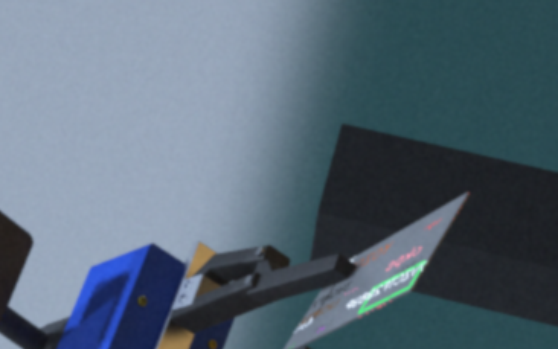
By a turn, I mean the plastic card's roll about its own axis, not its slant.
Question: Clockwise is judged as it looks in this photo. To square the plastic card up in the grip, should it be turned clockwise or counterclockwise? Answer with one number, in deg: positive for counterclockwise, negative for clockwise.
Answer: 15
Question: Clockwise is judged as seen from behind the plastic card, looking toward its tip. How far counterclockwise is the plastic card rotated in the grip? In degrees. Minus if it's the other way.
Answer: 15
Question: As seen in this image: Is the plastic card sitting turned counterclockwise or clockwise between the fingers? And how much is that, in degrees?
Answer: 15° clockwise
